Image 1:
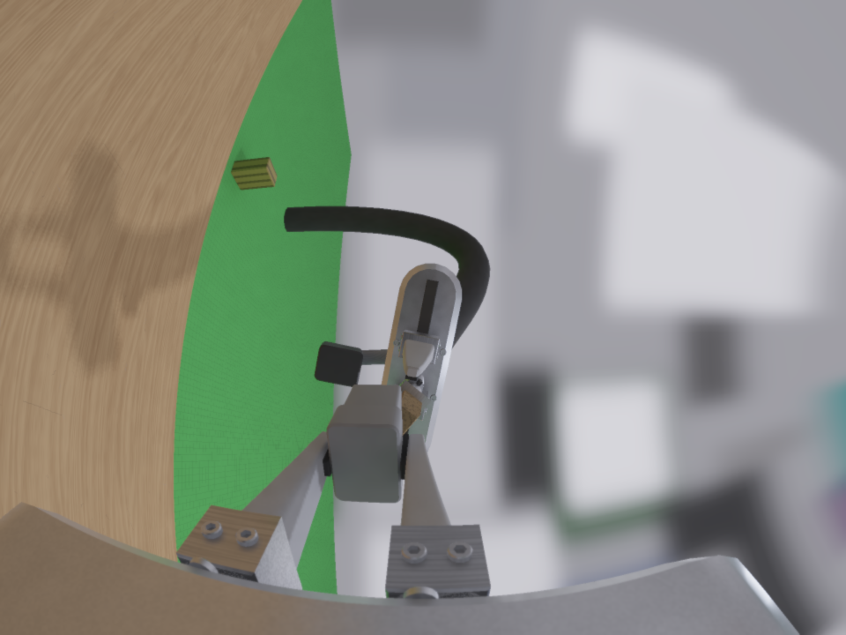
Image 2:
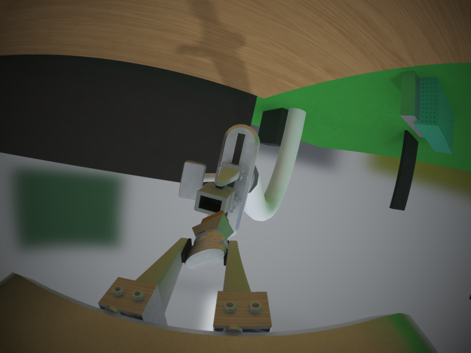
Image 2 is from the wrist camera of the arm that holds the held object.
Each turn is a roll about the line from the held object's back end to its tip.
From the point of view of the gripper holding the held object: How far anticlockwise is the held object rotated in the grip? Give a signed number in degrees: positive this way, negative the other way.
+28
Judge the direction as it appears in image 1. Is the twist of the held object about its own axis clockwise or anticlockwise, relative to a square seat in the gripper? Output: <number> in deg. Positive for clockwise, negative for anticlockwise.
+28
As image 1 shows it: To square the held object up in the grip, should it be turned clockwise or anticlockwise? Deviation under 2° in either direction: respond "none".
anticlockwise
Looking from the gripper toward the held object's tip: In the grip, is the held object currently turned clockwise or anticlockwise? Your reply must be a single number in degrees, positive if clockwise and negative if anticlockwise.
-28
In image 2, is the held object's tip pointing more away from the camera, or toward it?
away
